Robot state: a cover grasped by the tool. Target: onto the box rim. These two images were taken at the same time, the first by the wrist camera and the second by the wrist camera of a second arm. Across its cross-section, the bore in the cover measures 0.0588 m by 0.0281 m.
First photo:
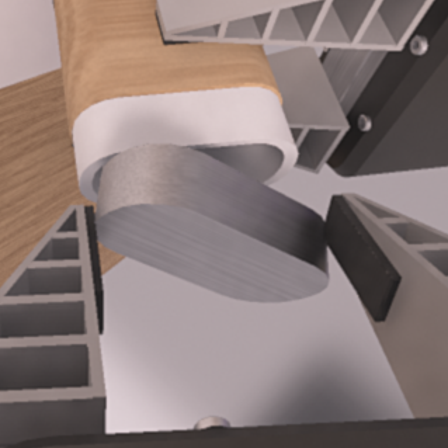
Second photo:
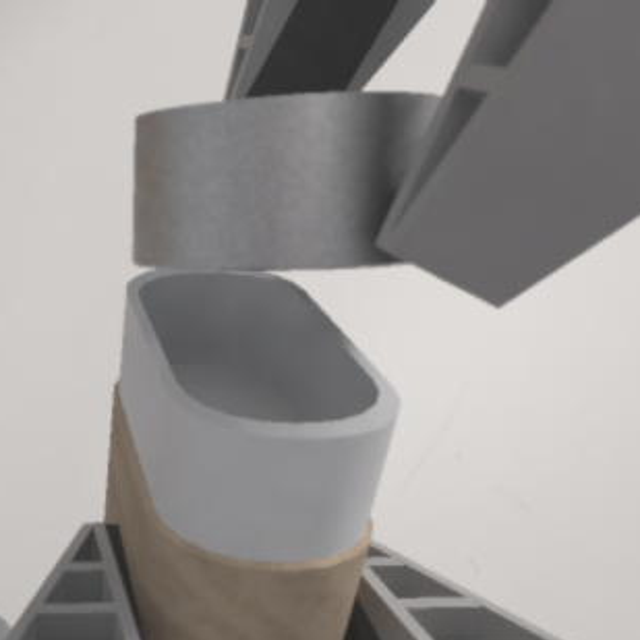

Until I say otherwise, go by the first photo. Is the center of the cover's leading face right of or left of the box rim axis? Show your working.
Leading end at [214, 203], box rim at [187, 174]
Gap along the axis ≈ 12.1 mm
Pushed straight on, it lands at [204, 163]
Its miss has a component of 19.0 px right
Scale that way ≈ 3.9 px/mm
Offset = 19.0 / 3.9 = 4.9 mm
So: right
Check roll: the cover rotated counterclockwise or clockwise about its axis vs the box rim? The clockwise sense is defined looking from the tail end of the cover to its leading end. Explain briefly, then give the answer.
Across its leading end, its midline runs from [114, 155] to [300, 244]
Matched to the box rim, that would run from [93, 187] to [340, 220]
So it's rolled about 31° clockwise
So: clockwise
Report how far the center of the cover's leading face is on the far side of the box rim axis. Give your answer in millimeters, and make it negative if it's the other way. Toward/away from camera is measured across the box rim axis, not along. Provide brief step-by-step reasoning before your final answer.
The first photo: leading end at [214, 203], box rim at [187, 174]
The second photo: leading end at [304, 253], box rim at [243, 334]
Let g be the gap along the axis, d the offset away from the first photo's camera, and s the offset to the right in the first photo
s ≈ 4.9 mm
In the first photo it looks 8.7 mm out along the axis: 0.87 g + 0.5 d - 0.01 s = 8.7
In the second photo it looks 5.7 mm across the axis (right is positive): -0.82 d + 0.57 s = 5.7
Solving: g = 12.1 mm, d = -3.5 mm
So: -3.5
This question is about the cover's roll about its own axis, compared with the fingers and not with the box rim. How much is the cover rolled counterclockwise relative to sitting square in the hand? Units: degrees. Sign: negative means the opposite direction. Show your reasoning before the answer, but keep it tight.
Across its leading end, its midline runs from [114, 155] to [300, 244]
Square in the fingers, that would run from [93, 187] to [340, 220]
So it's rolled about 31° clockwise
So: -31
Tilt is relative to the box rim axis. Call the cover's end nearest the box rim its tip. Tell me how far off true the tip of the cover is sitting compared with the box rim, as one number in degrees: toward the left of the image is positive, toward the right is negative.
-15°
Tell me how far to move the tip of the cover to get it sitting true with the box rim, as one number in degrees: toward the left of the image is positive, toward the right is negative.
15°
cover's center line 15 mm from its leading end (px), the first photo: [212, 259]
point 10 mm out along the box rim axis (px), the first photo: [195, 207]
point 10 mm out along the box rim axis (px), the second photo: [255, 261]
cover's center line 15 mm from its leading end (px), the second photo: [314, 123]
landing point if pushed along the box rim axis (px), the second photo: [287, 344]
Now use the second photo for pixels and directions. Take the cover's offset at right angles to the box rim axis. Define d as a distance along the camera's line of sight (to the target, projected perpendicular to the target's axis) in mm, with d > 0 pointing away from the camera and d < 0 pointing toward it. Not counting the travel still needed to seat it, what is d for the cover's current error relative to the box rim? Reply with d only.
-1.8
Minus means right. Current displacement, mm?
-5.7 mm
